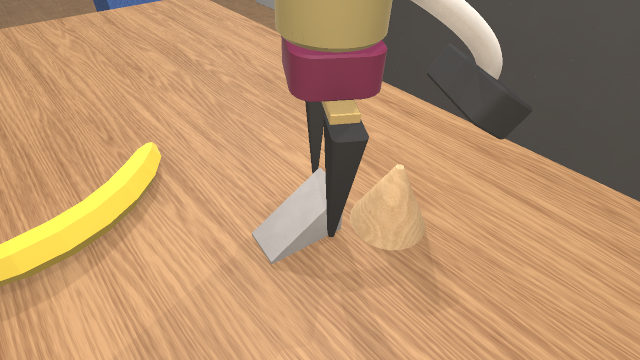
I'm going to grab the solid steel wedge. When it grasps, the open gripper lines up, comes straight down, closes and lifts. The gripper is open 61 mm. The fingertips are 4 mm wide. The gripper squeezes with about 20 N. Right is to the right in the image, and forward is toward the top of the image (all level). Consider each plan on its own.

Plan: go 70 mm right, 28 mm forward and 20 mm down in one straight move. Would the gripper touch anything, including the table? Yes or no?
Yes

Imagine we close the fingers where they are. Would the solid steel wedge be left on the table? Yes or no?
No

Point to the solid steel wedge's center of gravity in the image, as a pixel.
[306, 215]

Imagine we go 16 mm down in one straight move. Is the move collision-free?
Yes

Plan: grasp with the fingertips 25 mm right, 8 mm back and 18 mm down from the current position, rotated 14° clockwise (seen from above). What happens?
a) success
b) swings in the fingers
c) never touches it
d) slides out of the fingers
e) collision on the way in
c

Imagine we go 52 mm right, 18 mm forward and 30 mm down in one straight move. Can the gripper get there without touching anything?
No
